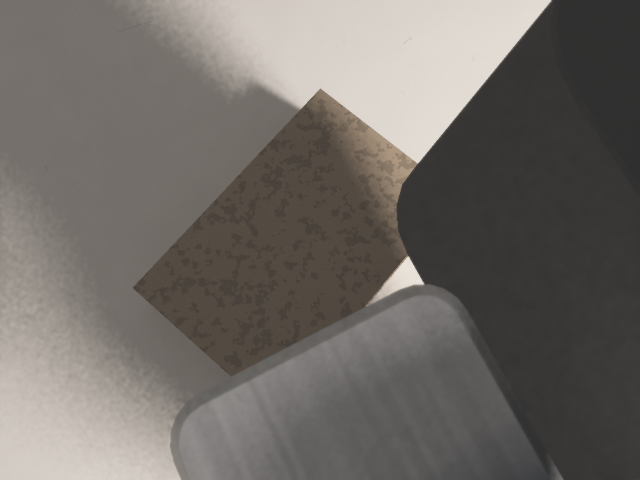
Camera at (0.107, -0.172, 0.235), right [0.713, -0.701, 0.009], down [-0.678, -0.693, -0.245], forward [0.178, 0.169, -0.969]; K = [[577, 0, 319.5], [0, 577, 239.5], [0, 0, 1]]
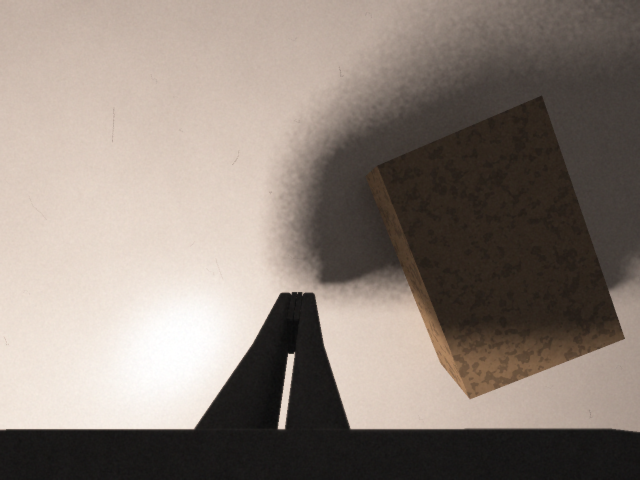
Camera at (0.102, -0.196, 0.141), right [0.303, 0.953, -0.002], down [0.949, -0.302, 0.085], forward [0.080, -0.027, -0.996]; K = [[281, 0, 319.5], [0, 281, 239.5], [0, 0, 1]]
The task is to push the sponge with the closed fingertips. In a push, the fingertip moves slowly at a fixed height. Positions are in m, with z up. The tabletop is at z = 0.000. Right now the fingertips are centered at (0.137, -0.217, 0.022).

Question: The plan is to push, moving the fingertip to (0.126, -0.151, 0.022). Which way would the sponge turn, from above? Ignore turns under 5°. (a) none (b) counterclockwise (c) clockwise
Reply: c
